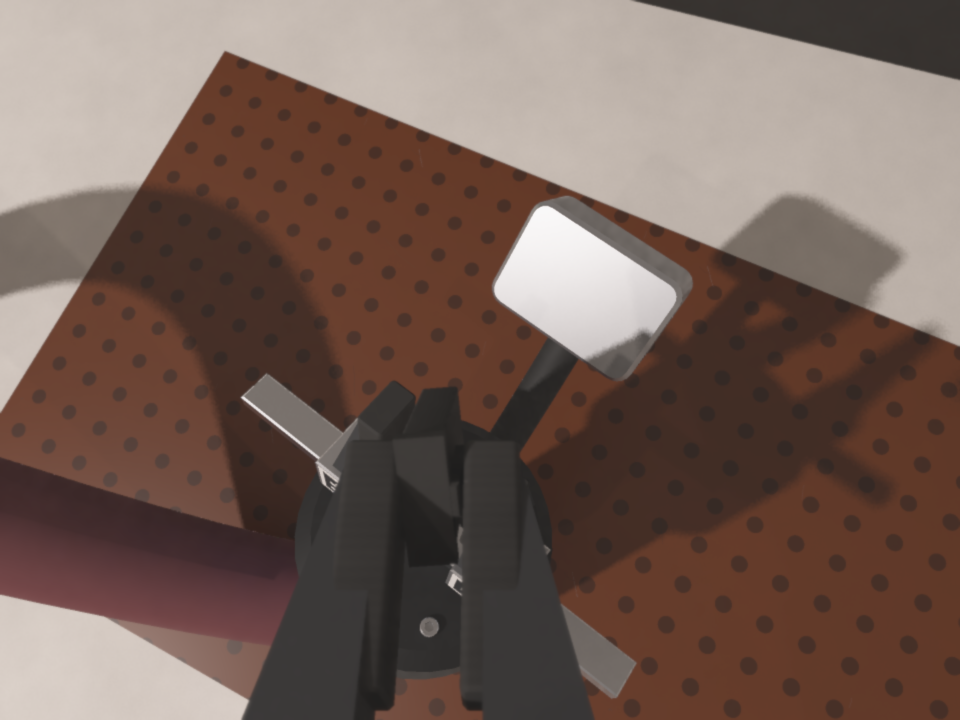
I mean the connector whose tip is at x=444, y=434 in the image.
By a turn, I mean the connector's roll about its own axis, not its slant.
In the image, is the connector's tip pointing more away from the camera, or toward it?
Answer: away

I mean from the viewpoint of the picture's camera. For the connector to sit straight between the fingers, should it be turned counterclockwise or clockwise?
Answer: clockwise

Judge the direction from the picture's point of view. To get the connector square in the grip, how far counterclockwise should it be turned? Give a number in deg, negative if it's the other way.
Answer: -5

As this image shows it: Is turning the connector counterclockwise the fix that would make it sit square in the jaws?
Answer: no

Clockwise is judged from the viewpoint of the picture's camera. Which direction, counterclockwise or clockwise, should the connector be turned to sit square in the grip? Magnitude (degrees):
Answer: clockwise, 5°
